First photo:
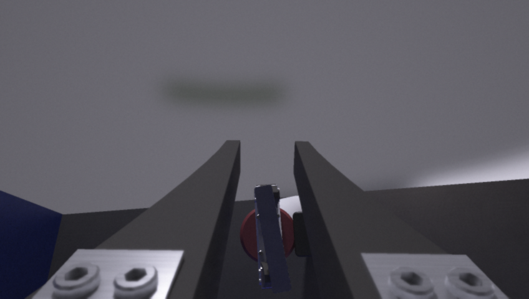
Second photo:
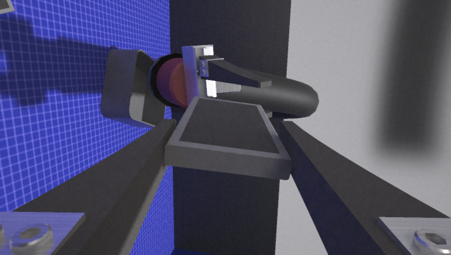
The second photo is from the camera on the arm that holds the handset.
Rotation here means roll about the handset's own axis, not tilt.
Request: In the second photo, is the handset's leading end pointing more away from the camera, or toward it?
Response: away
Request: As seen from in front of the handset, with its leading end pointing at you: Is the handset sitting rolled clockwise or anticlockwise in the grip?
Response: anticlockwise
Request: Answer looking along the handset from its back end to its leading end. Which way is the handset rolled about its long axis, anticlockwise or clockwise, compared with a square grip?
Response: clockwise
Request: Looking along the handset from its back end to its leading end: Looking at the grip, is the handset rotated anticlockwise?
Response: no
